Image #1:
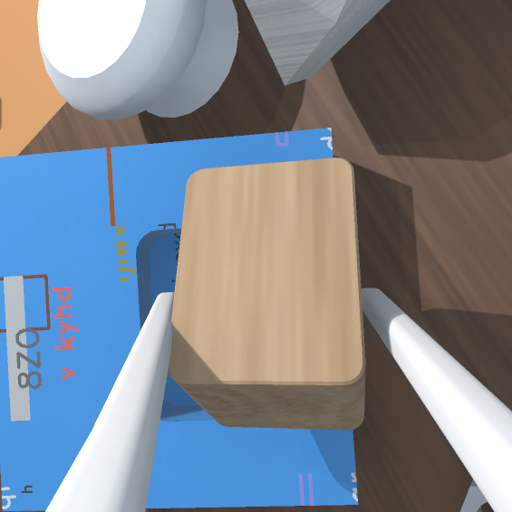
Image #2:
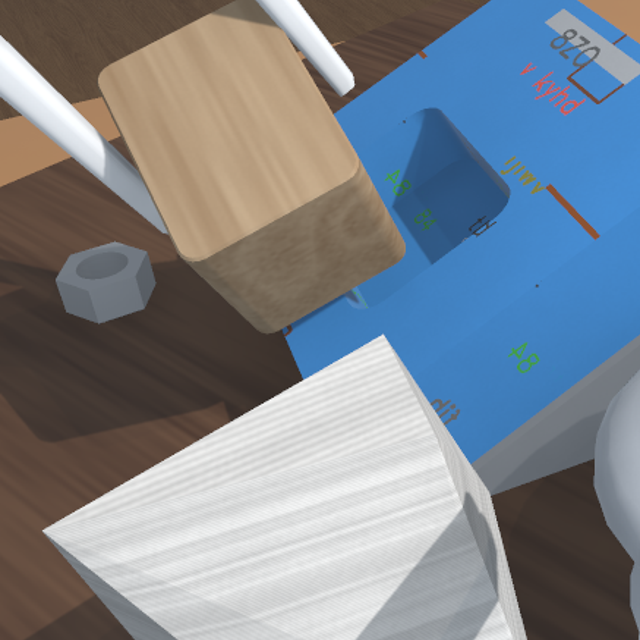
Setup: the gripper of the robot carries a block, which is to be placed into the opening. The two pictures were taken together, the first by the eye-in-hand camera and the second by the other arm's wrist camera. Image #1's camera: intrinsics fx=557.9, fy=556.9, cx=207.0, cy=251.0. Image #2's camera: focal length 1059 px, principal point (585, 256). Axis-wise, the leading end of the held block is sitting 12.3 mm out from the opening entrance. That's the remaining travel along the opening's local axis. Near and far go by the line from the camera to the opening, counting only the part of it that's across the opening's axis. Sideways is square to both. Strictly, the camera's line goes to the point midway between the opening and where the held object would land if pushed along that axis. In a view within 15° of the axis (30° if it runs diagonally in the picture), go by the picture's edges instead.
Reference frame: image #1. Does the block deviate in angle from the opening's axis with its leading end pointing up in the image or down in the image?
Down
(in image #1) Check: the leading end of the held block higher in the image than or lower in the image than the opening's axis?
Lower
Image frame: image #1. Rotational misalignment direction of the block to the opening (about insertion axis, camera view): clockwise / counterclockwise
clockwise
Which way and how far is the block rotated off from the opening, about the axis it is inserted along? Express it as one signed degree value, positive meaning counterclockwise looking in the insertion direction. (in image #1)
-3°
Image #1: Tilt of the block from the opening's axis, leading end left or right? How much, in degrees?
8° right
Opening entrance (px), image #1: (213, 322)
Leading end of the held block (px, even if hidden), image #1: (286, 331)
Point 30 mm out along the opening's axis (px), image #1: (199, 336)
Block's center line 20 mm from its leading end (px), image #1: (276, 298)
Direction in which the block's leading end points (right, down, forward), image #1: [0.23, 0.47, 0.85]
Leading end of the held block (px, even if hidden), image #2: (291, 211)
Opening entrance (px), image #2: (398, 200)
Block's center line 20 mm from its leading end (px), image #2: (257, 166)
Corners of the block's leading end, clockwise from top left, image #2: (178, 170), (316, 96), (409, 254), (263, 338)
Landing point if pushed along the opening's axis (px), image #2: (324, 248)
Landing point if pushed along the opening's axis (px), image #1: (285, 326)
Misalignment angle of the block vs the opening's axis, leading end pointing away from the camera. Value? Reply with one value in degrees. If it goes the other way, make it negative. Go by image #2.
28
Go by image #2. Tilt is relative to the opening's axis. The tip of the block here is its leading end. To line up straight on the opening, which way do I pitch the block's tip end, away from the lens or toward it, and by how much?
Toward the lens, 28°
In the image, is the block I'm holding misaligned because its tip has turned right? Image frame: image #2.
No
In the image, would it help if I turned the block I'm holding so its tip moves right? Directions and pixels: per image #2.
Yes
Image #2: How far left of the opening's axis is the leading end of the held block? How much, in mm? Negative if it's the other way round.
19.0
